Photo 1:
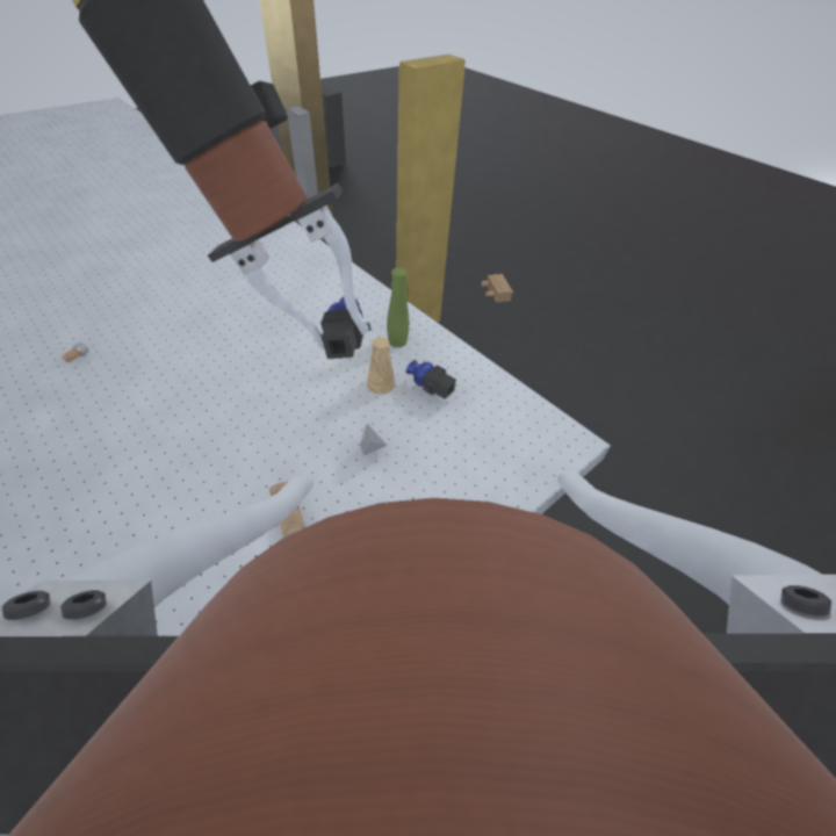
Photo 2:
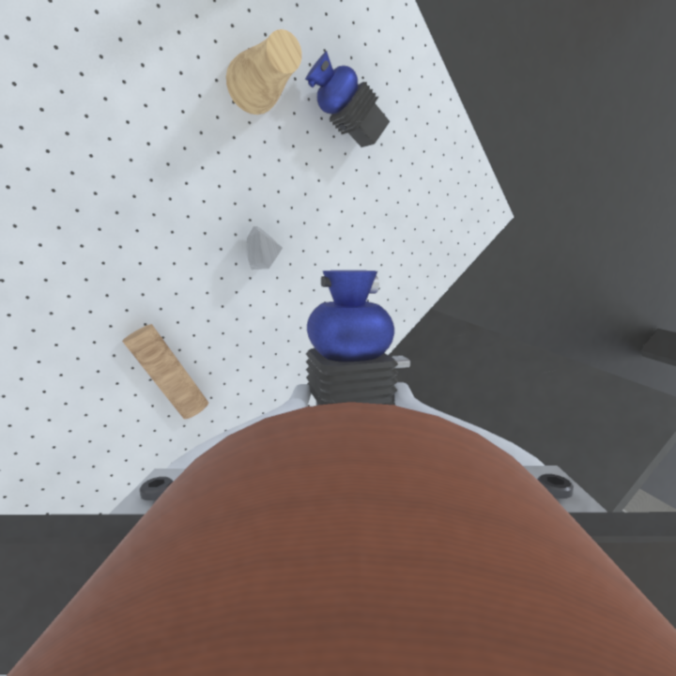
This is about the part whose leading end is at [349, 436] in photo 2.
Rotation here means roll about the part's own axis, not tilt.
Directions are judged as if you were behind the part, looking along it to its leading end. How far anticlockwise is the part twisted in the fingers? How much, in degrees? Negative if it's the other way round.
+18.1
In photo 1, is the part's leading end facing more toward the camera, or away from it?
Toward
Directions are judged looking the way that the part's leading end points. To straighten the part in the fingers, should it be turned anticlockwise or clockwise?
Clockwise
